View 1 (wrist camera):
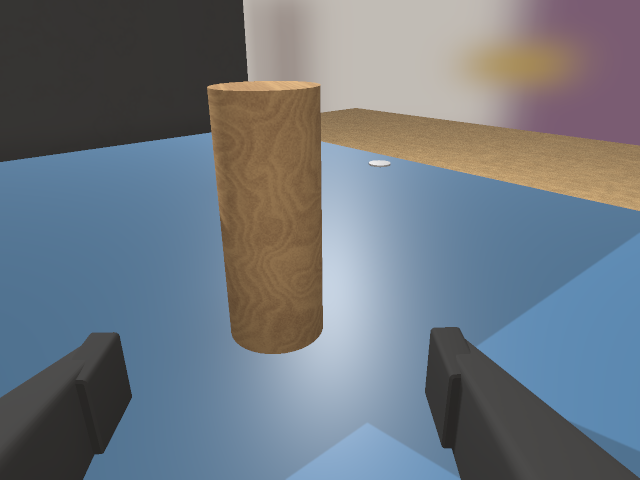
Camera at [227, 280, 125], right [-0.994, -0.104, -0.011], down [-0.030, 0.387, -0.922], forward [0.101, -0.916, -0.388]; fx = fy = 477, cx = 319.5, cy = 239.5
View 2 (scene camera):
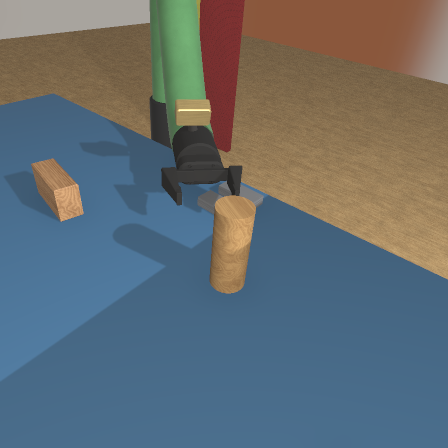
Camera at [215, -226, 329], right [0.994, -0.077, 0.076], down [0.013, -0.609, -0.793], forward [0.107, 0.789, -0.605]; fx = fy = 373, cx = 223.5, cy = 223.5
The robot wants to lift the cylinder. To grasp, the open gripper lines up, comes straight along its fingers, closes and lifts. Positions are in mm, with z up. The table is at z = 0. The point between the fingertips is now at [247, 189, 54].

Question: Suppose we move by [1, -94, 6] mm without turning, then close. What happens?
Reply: A finger hits the cylinder on the way in.

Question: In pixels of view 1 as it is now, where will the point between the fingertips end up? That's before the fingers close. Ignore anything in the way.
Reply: [316, 208]

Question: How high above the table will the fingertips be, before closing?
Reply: 61 mm

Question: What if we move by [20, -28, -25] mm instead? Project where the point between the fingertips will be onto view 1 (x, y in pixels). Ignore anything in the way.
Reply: [235, 368]

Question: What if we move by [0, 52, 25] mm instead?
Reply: [184, 467]

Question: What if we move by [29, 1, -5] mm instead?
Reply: [161, 376]
